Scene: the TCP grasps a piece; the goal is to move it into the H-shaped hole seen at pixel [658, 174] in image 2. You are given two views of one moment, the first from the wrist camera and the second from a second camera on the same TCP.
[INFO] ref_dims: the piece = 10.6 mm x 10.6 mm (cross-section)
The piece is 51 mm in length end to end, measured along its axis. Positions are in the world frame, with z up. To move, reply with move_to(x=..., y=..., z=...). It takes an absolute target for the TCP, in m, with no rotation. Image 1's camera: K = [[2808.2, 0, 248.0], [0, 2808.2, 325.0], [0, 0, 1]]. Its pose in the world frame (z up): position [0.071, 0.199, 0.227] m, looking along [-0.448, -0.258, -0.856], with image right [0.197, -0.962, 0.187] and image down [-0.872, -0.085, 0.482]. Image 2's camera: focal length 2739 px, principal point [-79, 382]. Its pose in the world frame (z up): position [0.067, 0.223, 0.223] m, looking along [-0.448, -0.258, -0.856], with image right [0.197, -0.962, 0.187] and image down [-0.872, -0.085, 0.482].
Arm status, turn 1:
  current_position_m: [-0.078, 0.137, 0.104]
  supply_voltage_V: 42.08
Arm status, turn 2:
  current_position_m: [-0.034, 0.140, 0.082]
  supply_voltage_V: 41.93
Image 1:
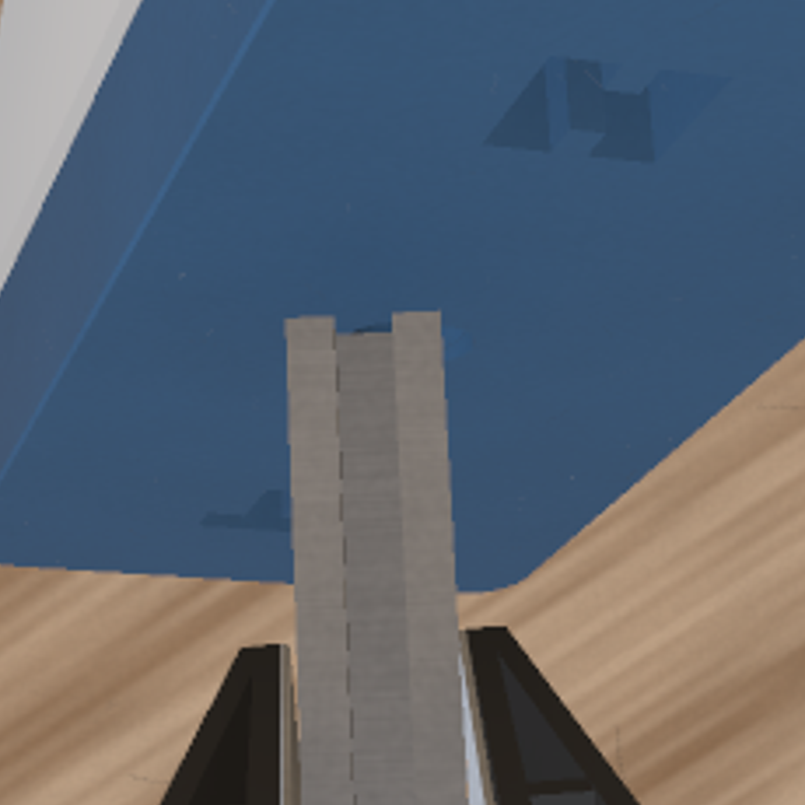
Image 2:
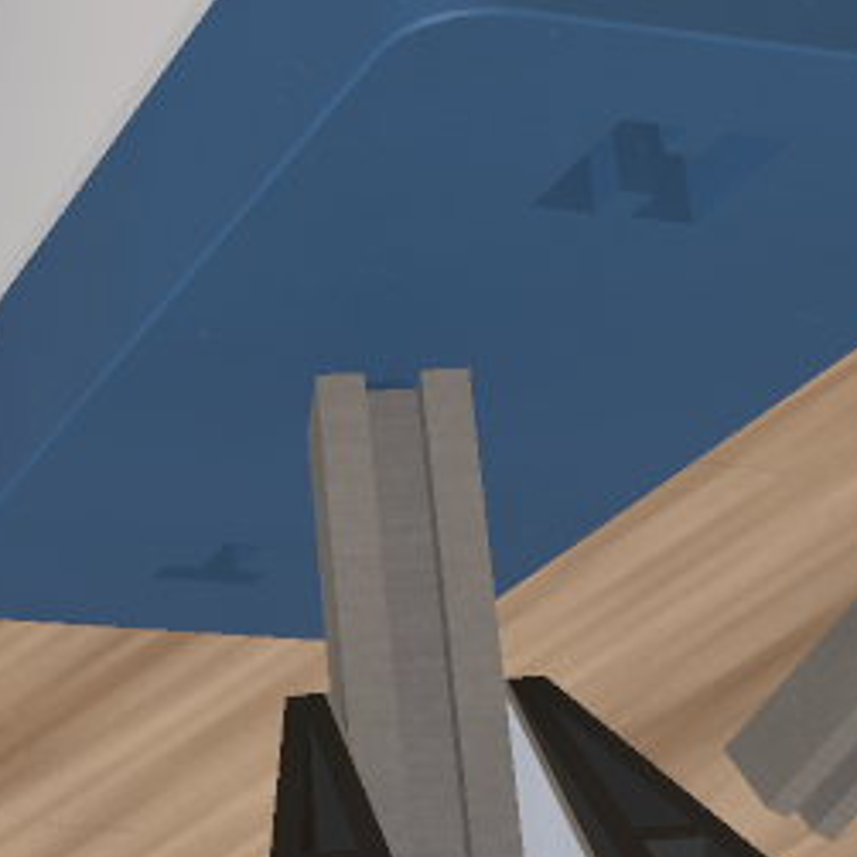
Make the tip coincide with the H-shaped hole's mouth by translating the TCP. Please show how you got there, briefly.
Now at [-0.034, 0.140, 0.082]
Move by [0.025, -0.007, 0.013]
x: -0.034 + 0.025 = -0.009
y: 0.140 - 0.007 = 0.133
z: 0.082 + 0.013 = 0.095
So: move_to(x=-0.009, y=0.133, z=0.095)
